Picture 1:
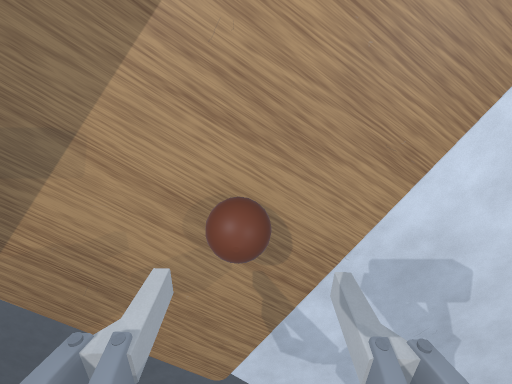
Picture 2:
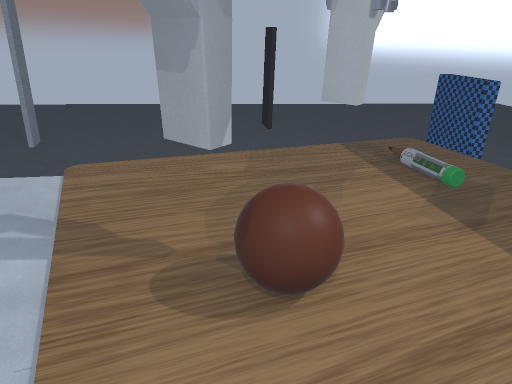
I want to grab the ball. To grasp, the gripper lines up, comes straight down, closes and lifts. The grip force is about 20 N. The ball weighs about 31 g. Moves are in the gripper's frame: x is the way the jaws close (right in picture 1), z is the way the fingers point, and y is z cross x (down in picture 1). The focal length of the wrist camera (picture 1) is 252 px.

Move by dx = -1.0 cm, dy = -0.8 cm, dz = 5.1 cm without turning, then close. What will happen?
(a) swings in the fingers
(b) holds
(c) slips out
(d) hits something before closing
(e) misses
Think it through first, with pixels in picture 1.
Open fingertips: (178, 217) and (298, 220)
Their height above the table: 2.6 cm
Way in: clear.
The fingers overlap it by 2.0 cm from their tips.
Width at the pads: 4.4 cm
Once gripped, the pads press on it about 15° from head-on.
Weight: about 31 g
Center of mass: (238, 229), 1.0 cm horizontally from the middle of where it's gripped
The pads can hold that.
Answer: b
